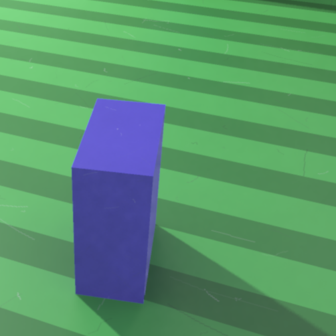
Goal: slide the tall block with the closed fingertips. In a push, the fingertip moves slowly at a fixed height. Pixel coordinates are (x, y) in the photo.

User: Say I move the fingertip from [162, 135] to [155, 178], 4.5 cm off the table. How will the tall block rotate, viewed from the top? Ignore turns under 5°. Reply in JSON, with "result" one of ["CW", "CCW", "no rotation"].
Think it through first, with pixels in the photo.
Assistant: In the photo, it goes mostly down.
The center of mass is at [120, 200]. Projected to the push's height, it's at [120, 186].
The push's line passes right of the center of mass.
Pushing down, right of the center of mass, turns it clockwise.
Answer: {"result": "CW"}
